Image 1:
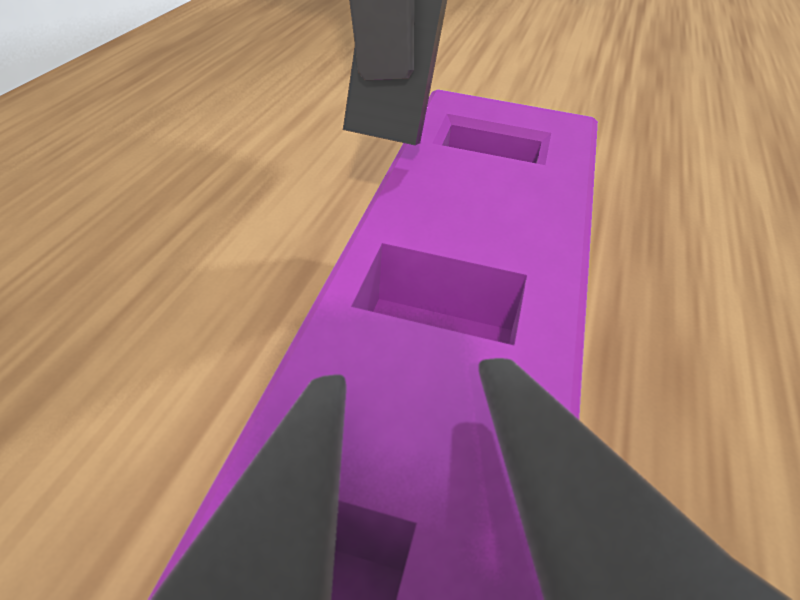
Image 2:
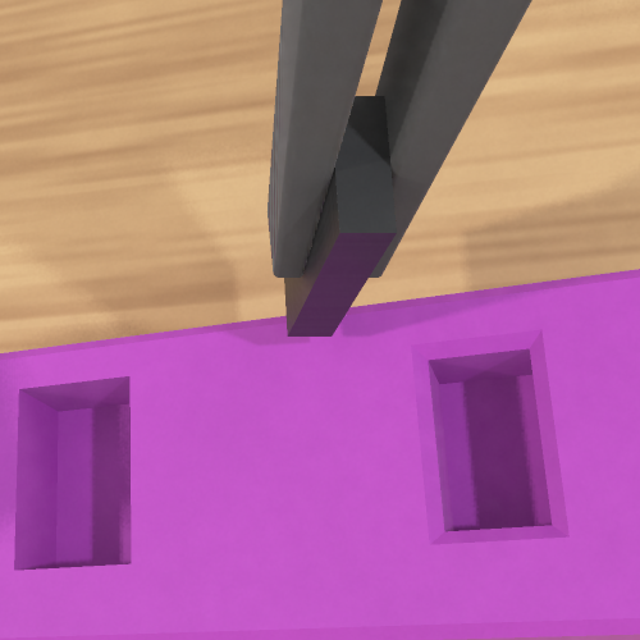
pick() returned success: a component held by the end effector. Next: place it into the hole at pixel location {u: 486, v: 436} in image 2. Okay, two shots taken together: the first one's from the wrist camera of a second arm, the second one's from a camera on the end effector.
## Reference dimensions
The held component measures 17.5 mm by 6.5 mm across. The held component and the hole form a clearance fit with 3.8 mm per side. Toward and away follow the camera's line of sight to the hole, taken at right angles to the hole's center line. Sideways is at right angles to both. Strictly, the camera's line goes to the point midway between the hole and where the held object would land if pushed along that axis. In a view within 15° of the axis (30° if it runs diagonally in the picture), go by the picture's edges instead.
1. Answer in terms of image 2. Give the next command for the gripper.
Swing the component's rear end 20 deg left and 10 deg to the far side, pivoting on its tip. Move the component 11.4 mm right and 31.1 mm to the near side. Then guide it straight in.
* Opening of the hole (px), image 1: [493, 138]
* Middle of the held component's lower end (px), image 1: [381, 136]
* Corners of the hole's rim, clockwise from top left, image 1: [452, 117], [543, 134], [538, 159], [441, 141]
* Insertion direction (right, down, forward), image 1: [-0.07, 0.73, 0.68]
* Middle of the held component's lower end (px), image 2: [306, 280]
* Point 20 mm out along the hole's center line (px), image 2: [472, 400]
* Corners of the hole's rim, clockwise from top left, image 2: [426, 356], [528, 344], [551, 523], [442, 529]
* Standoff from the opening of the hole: 6.6 mm
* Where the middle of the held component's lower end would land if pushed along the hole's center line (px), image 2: [315, 295]
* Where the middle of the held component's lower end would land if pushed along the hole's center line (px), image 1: [380, 161]
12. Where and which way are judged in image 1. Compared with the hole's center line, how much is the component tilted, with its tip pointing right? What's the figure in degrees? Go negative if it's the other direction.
-5
